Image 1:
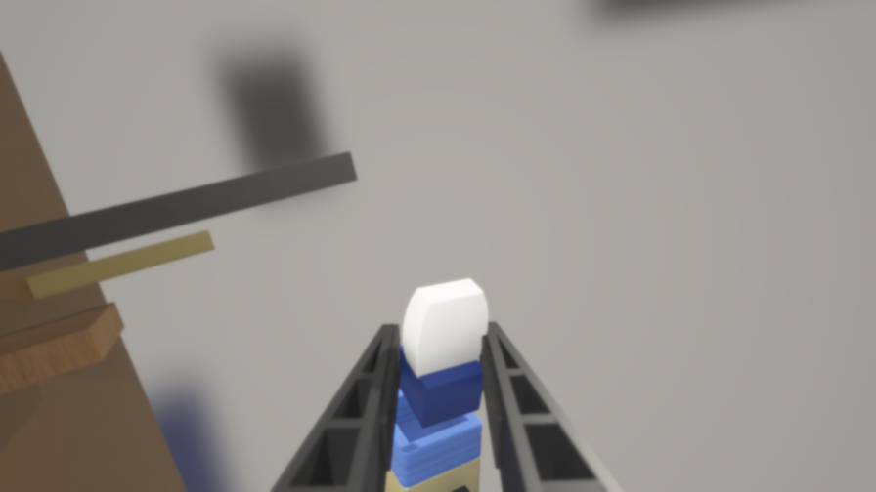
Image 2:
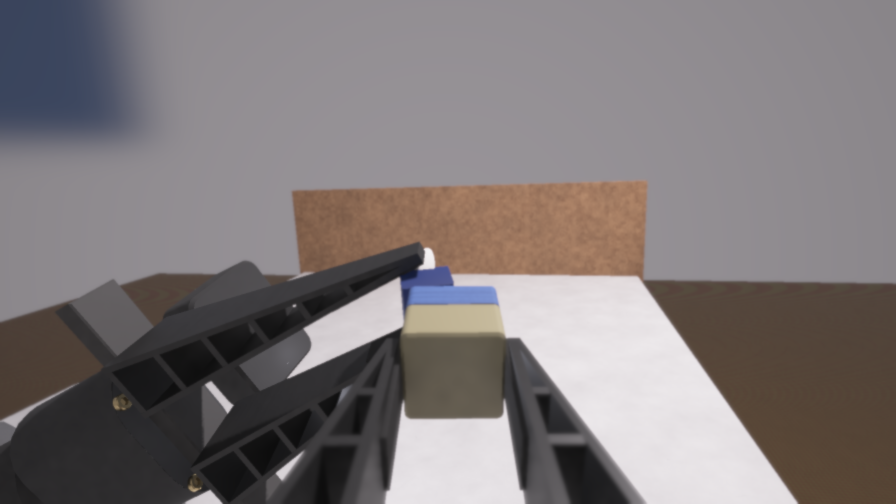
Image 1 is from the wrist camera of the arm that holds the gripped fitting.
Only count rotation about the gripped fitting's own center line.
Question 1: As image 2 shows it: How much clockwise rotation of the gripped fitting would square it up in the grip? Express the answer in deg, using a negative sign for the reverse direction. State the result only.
-26
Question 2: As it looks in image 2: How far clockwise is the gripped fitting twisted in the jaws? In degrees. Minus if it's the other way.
26
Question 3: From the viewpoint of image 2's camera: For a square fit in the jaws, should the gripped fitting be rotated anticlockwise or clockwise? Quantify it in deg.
Anticlockwise, 26°
